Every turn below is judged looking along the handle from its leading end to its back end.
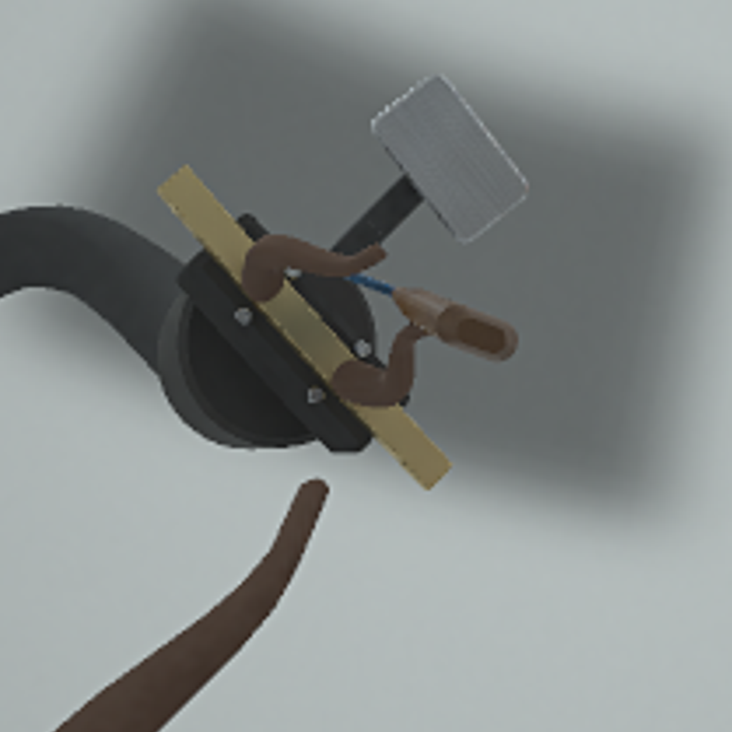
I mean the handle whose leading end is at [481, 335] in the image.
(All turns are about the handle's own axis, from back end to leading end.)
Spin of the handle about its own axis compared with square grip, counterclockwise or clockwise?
counterclockwise
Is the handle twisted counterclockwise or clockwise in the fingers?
counterclockwise
